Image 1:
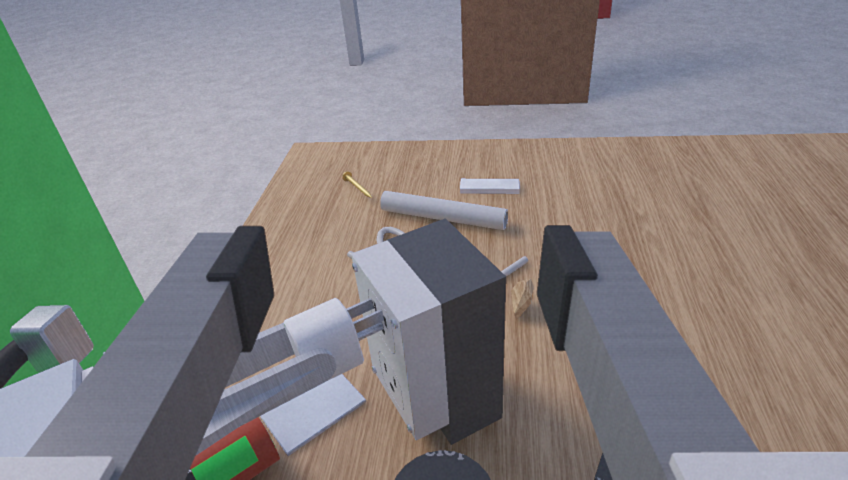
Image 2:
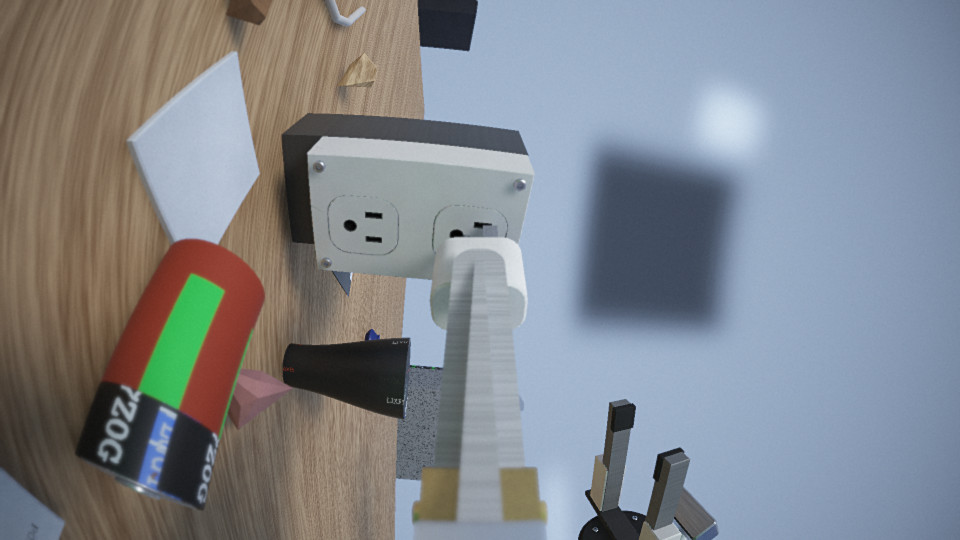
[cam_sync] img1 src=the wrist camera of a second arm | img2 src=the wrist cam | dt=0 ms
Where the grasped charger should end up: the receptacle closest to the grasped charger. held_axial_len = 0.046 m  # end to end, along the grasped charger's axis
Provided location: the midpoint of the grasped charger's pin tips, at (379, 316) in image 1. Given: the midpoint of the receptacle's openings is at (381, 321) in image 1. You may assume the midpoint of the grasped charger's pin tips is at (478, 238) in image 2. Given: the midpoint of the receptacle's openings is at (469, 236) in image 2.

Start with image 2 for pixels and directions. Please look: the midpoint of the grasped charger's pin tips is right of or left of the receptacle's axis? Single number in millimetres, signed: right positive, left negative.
4.1
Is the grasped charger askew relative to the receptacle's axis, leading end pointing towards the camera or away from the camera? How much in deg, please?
towards, 1.6 degrees
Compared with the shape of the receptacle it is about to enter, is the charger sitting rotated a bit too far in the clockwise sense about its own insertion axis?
No
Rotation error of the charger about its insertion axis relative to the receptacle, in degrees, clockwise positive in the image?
-8.1
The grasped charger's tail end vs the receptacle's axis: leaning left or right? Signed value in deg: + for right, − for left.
-1.9
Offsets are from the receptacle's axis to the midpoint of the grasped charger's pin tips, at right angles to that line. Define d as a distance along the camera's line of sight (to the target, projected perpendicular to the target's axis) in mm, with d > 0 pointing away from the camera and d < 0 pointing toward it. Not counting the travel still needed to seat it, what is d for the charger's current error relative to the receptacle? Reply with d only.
0.9
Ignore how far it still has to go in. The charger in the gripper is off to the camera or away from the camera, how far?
Away from the camera, 0.9 mm.
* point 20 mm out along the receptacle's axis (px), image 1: (346, 336)
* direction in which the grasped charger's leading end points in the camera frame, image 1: [0.86, -0.37, 0.35]
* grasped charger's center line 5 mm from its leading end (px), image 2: (478, 244)
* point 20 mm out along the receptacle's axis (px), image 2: (470, 262)
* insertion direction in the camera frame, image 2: [-0.03, -0.60, 0.80]
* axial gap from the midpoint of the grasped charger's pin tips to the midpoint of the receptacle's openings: 0.4 mm
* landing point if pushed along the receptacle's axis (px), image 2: (478, 237)
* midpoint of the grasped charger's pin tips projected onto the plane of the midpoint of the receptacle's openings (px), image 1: (380, 316)
